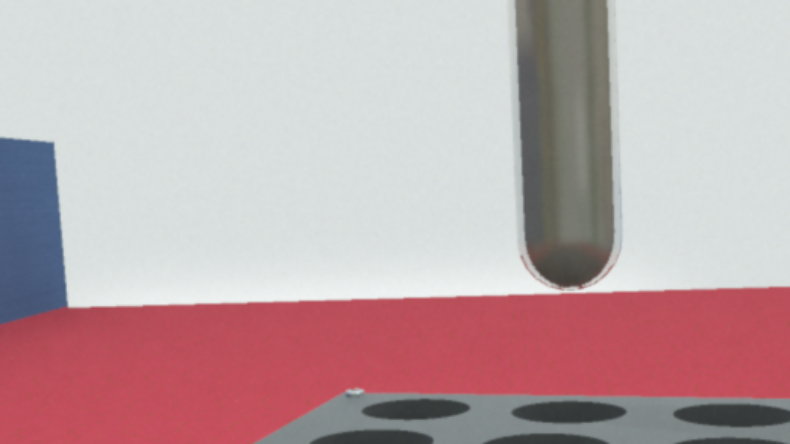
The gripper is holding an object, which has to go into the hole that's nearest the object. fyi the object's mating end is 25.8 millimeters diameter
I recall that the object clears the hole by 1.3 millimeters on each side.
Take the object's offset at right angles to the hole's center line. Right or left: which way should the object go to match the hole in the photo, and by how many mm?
Left, 1.1 mm

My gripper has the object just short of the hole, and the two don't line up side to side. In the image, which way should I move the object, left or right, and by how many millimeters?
Left, 1.1 mm

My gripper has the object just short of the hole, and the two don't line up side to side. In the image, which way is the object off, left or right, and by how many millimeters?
Right, 1.1 mm

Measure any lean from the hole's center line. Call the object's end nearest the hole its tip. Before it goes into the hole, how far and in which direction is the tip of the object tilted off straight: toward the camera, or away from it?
2° toward the camera

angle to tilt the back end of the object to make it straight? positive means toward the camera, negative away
+2°

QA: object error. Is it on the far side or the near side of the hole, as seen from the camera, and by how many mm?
Far side, 4.2 mm

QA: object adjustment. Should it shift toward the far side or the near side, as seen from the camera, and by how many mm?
Near side, 4.2 mm

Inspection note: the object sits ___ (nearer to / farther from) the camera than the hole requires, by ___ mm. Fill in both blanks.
Farther from, 4.2 mm
